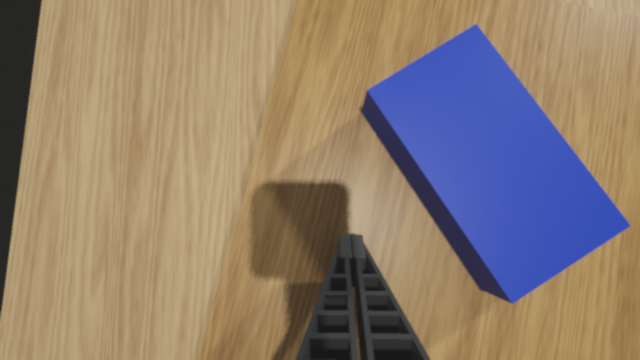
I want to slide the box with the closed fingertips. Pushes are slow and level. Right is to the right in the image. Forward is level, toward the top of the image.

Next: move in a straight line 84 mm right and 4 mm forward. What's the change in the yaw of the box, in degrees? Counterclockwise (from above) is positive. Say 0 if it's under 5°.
27

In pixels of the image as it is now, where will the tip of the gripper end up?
(517, 241)

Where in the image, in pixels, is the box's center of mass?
(478, 161)

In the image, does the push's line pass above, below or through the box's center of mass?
Below it
